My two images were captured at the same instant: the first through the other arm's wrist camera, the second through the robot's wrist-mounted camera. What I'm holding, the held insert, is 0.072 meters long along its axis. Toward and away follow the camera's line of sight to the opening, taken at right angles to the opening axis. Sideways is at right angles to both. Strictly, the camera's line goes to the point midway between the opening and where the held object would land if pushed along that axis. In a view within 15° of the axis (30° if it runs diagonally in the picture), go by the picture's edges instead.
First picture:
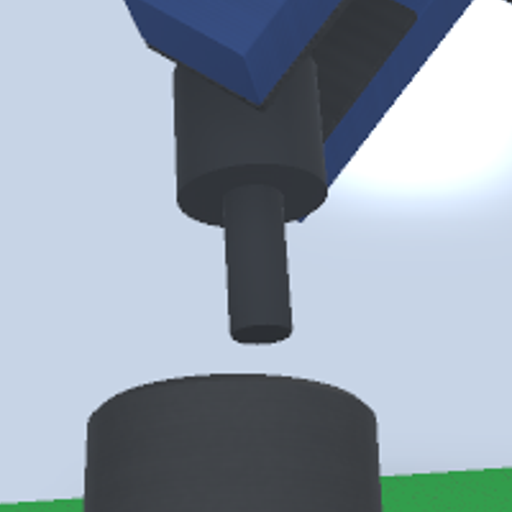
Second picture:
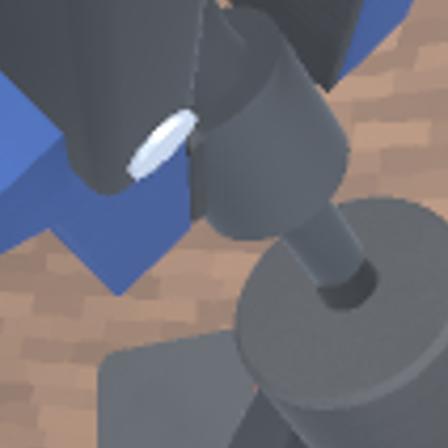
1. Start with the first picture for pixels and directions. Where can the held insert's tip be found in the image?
(261, 334)

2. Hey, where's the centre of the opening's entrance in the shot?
(227, 420)

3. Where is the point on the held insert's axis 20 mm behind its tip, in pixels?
(249, 155)

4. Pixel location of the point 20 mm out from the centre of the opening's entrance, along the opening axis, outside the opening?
(226, 231)

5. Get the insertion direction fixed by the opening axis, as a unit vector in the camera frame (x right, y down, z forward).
[0.02, 0.87, -0.49]

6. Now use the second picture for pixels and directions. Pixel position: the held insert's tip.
(336, 262)

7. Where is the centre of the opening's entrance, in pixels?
(347, 283)

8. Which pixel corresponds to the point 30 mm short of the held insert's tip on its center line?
(200, 71)

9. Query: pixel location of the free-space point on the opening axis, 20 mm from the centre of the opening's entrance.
(276, 173)

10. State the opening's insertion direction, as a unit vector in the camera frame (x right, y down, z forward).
[0.43, 0.59, 0.68]

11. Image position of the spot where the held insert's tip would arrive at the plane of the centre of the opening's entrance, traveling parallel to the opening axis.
(364, 304)

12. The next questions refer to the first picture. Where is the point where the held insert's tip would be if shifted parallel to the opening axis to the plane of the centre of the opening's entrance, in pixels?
(262, 415)

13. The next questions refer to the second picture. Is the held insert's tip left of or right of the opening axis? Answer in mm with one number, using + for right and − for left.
0

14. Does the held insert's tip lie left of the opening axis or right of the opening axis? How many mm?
0 mm

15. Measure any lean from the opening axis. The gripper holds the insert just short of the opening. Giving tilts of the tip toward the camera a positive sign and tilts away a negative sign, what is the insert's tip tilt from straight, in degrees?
+1.9°

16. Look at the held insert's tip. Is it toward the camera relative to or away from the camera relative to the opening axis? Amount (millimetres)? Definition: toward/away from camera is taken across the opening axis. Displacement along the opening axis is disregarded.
toward, 4 mm

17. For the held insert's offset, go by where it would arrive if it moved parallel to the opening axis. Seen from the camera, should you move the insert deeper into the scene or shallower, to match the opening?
Deeper
